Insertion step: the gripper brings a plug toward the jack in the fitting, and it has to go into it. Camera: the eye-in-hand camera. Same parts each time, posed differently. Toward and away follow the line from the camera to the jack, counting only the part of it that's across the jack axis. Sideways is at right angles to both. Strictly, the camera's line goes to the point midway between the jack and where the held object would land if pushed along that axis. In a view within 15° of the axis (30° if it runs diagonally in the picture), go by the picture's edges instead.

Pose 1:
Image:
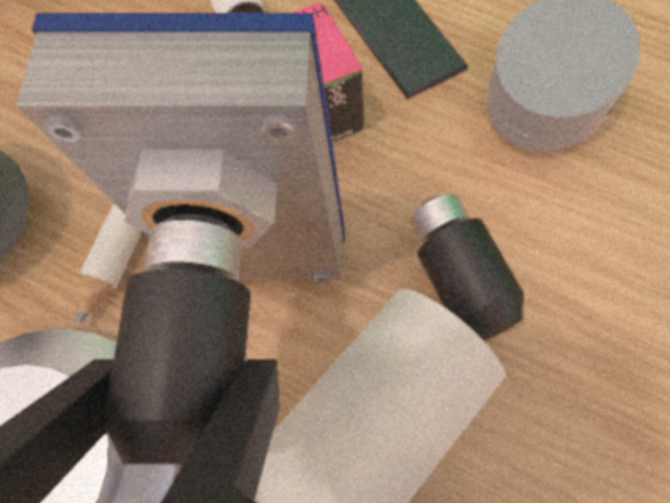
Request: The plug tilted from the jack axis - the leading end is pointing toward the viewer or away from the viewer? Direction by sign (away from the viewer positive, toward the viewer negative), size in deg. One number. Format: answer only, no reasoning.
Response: 0
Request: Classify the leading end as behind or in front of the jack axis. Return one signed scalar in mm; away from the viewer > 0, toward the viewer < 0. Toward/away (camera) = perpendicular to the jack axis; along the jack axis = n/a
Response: 0.0
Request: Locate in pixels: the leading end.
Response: [198, 227]
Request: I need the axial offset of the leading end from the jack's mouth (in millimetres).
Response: 0.9 mm

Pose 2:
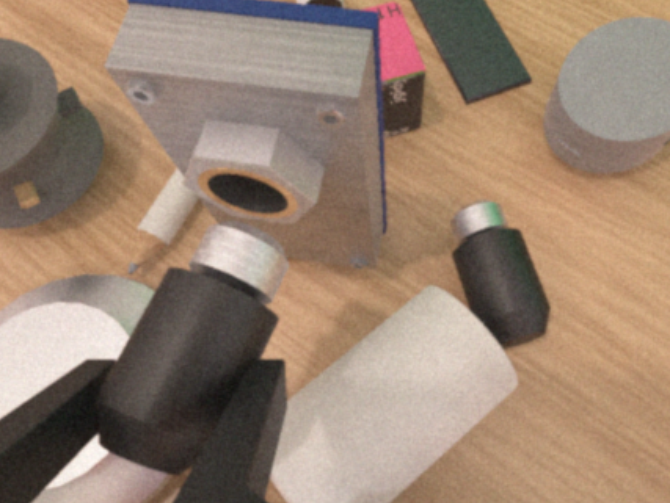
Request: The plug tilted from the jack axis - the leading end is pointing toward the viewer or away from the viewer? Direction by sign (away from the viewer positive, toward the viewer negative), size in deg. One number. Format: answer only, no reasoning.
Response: -4
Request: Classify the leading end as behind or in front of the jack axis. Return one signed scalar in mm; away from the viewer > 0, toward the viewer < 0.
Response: -7.9
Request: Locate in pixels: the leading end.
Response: [254, 237]
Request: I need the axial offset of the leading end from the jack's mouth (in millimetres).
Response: 12.5 mm

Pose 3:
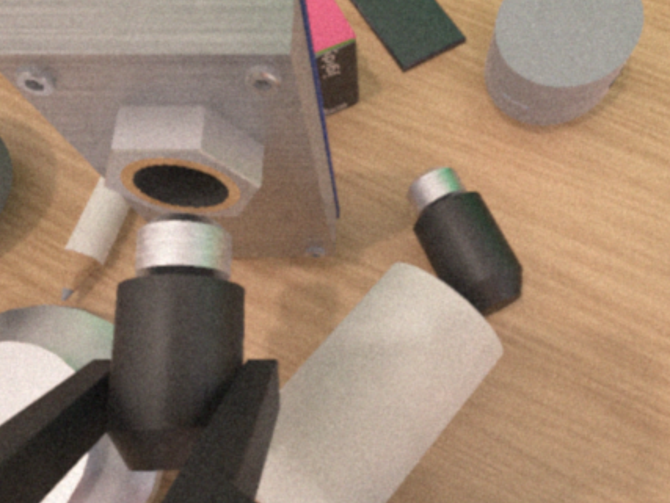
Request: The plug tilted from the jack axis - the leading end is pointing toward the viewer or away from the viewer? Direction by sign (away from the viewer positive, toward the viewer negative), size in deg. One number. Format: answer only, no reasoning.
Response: -4
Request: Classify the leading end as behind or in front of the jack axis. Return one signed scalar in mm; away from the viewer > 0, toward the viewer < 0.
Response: 3.8
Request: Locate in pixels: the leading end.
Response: [186, 223]
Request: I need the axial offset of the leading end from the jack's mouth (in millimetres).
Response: 6.2 mm

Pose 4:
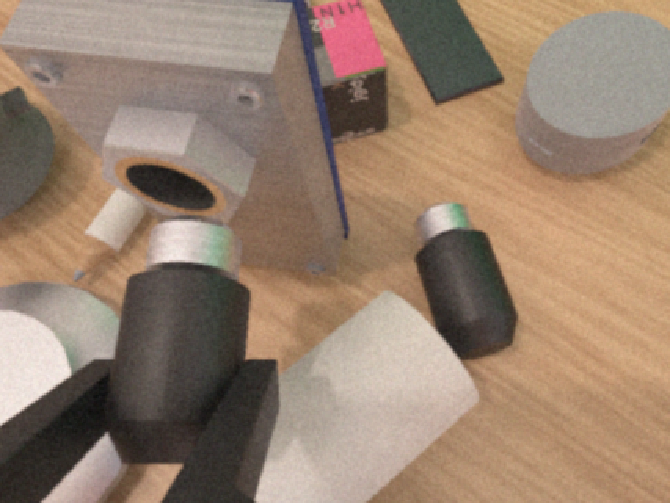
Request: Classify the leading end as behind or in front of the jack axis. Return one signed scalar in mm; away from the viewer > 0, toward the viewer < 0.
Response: 0.5
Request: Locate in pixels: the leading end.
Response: [198, 227]
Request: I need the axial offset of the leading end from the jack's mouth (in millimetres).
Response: 6.3 mm

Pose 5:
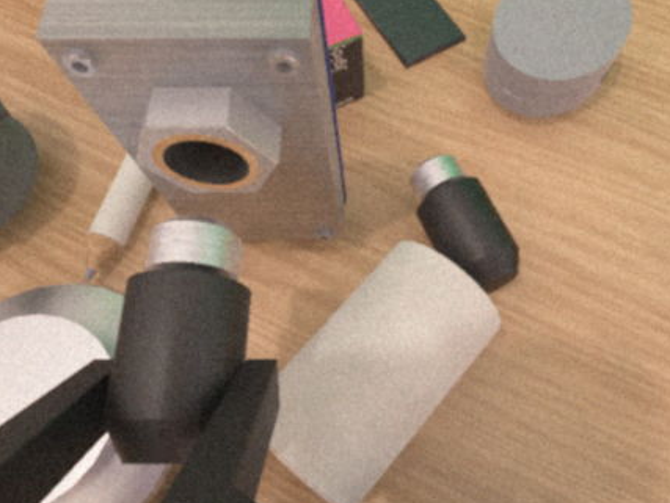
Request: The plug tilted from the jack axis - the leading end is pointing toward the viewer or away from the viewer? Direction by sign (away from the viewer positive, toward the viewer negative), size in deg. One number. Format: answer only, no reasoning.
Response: 0
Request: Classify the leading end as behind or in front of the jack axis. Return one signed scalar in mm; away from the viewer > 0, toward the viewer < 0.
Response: -0.2
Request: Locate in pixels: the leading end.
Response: [199, 227]
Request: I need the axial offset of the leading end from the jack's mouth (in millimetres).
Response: 15.8 mm

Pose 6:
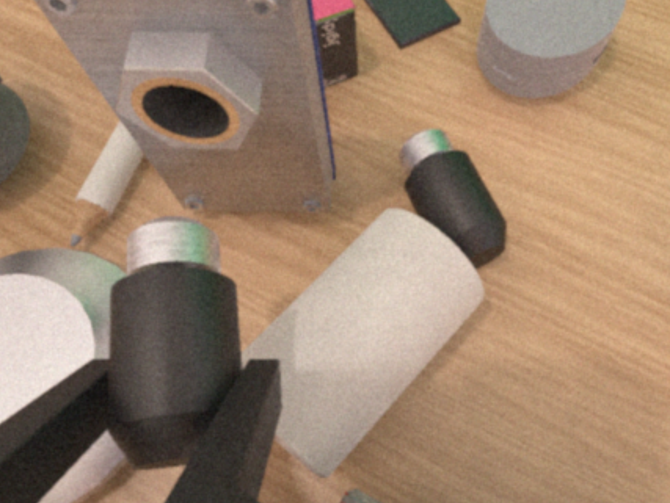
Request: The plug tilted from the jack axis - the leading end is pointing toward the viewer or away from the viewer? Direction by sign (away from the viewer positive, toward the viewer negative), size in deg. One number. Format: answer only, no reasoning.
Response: 4
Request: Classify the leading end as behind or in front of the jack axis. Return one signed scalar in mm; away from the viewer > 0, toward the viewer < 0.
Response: 5.0
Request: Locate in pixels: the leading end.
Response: [174, 230]
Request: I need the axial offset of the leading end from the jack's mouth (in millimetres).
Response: 26.4 mm

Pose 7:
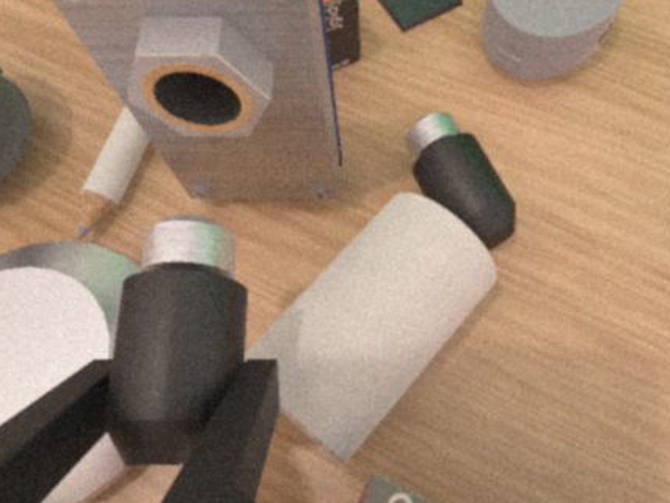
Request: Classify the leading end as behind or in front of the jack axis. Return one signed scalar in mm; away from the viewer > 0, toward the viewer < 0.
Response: 5.3
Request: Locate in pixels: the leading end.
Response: [193, 227]
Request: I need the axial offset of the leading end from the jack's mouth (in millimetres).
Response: 28.2 mm

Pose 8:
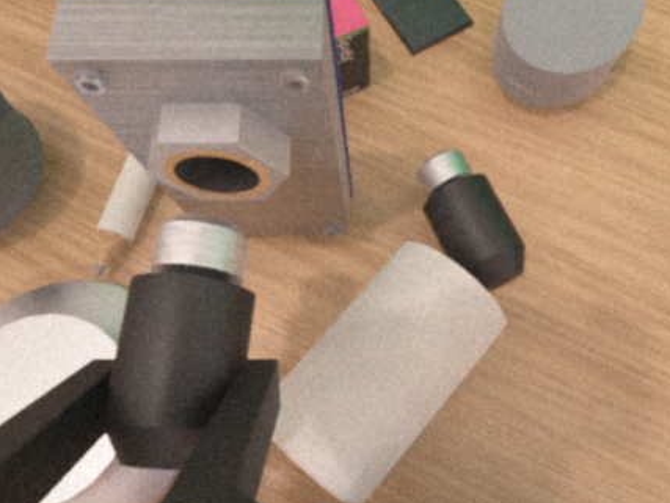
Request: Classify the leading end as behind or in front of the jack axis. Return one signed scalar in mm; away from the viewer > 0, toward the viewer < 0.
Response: -4.4
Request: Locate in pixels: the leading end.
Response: [206, 225]
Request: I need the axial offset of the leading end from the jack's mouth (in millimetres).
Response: 13.6 mm
